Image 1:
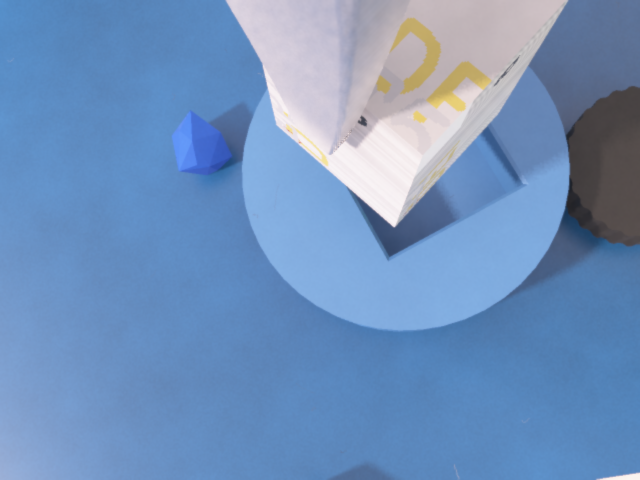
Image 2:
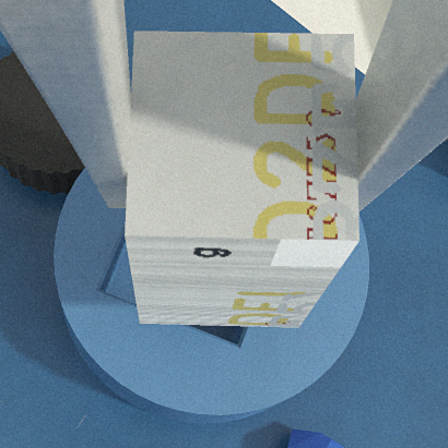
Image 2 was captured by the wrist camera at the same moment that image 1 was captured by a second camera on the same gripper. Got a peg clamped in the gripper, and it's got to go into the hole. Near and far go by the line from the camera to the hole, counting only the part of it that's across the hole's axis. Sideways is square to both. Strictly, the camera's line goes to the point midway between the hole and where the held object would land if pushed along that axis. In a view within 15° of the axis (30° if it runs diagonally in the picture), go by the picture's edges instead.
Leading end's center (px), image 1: (387, 119)
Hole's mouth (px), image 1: (418, 155)
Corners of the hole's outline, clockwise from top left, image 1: (317, 129), (446, 58), (523, 183), (389, 256)
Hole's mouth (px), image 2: (195, 250)
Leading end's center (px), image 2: (220, 250)
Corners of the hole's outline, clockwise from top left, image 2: (154, 160), (287, 214), (238, 344), (99, 288)
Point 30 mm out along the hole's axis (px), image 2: (209, 211)
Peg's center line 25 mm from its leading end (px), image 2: (227, 210)
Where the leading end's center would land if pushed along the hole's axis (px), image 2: (206, 279)
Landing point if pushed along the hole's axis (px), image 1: (388, 146)
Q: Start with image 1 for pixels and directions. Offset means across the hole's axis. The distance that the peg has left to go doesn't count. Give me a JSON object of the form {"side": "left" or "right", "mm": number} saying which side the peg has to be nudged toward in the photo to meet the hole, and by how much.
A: {"side": "right", "mm": 9.3}
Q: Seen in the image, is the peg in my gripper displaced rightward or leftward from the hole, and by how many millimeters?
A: Leftward, 9.3 mm
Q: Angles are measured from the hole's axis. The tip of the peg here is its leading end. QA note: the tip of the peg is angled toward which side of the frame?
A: Left
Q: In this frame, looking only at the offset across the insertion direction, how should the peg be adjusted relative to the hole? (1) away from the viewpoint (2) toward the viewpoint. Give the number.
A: 2
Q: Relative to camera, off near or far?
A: Far
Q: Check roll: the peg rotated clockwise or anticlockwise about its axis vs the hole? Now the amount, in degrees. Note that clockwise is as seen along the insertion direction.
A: 19° anticlockwise
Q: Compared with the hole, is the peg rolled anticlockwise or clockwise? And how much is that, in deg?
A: 19° anticlockwise
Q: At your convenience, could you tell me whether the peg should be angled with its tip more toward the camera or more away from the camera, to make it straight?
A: Away
